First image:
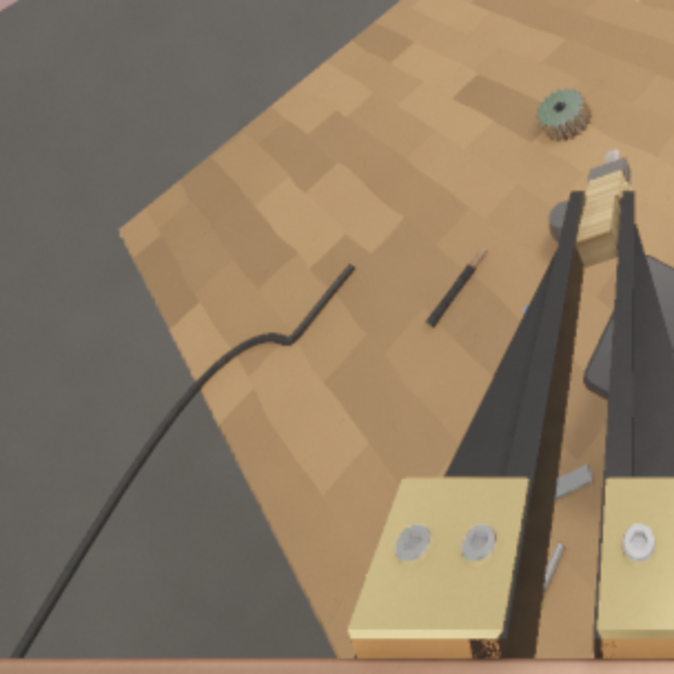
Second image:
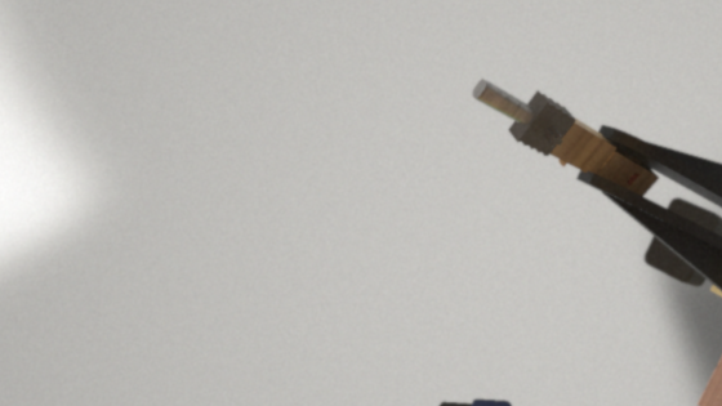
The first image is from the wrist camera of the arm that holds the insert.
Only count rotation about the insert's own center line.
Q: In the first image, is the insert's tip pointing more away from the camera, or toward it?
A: Away

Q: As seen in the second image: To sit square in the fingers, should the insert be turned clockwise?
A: No

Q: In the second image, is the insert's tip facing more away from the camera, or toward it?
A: Toward
